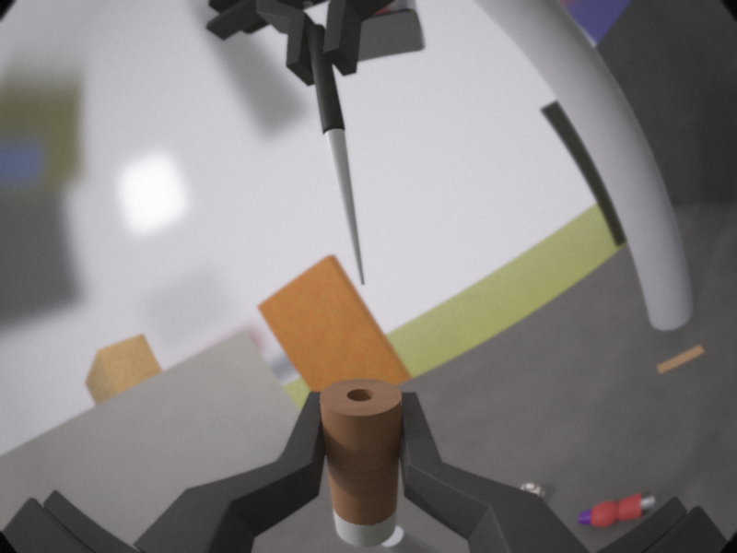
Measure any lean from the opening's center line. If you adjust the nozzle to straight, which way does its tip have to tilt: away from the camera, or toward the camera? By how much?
Away from the camera, 4 degrees

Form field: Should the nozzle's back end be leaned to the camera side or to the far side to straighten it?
The back end should be leaned 4° to the camera side.

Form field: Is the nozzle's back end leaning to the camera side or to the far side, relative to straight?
The back end leans 4° to the far side.

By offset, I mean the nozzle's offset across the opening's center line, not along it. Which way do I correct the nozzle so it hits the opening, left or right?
left

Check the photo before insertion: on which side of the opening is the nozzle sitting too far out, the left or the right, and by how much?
The right, 1.1 mm

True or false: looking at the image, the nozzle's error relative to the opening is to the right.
True

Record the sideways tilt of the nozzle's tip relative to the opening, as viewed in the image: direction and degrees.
Right, 10°

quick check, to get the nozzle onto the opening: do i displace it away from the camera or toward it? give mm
toward the camera, 2.4 mm
